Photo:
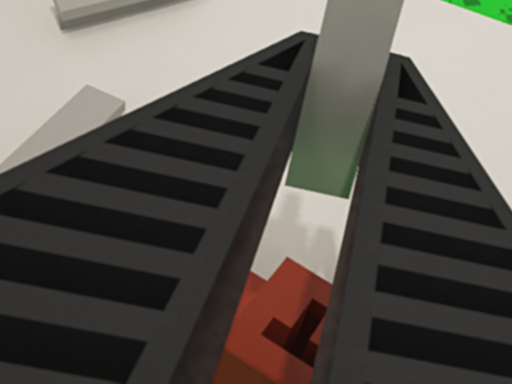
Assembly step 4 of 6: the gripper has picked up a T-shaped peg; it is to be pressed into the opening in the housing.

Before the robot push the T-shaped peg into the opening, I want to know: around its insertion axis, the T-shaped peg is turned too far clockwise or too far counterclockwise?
Too far counterclockwise
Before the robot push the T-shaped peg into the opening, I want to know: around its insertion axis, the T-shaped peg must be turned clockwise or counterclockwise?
Clockwise
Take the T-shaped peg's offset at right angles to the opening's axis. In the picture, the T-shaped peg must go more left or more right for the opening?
More right
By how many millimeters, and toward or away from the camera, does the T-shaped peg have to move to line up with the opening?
9 mm toward the camera.
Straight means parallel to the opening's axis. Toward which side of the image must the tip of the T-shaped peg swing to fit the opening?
Left
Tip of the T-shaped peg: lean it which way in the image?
Left
